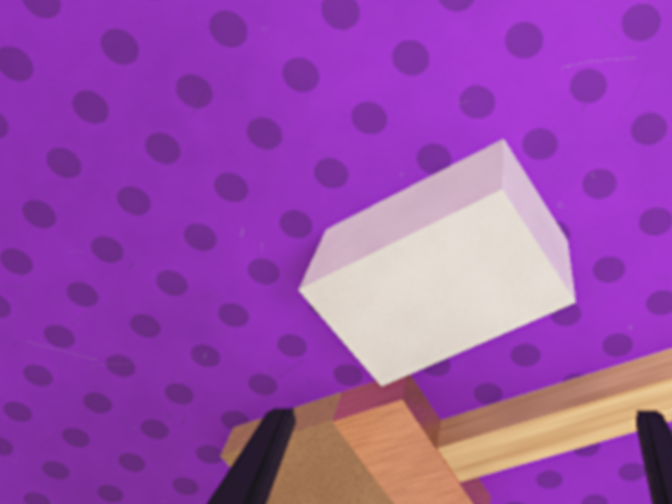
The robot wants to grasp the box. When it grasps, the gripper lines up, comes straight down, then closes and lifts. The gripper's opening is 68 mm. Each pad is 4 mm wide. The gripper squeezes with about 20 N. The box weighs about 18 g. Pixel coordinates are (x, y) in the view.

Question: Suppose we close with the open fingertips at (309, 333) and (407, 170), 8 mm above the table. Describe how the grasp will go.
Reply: It slips out as the fingers close.
